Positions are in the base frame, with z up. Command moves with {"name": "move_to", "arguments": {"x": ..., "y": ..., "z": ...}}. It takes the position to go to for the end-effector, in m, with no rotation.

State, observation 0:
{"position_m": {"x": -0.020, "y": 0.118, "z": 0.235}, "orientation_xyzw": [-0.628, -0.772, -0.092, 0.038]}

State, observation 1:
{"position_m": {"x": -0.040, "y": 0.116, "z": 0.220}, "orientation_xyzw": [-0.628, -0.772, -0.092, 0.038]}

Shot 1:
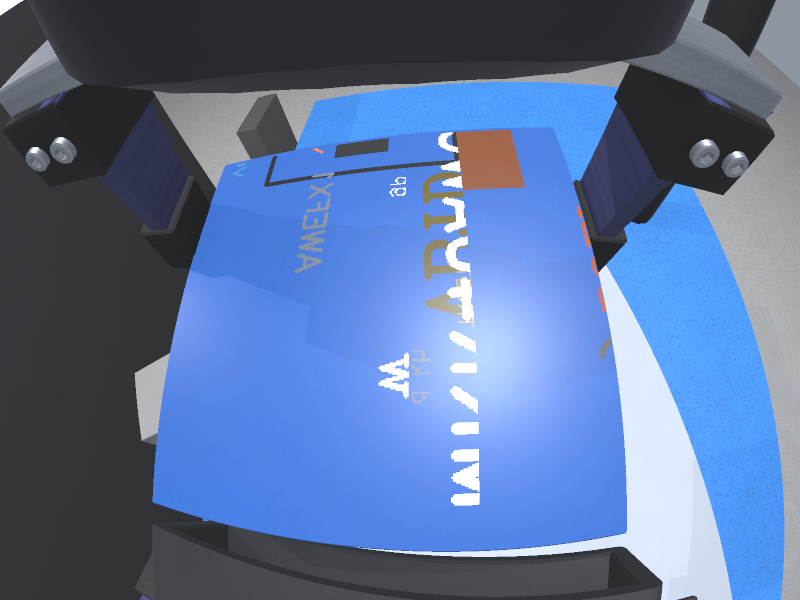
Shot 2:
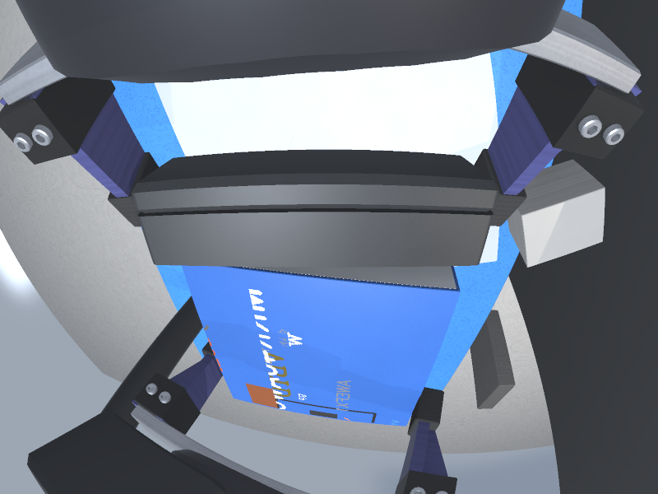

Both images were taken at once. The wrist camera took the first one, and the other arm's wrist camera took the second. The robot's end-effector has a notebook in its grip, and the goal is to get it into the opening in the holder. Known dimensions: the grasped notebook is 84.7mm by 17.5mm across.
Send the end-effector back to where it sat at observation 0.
{"name": "move_to", "arguments": {"x": -0.020, "y": 0.118, "z": 0.235}}
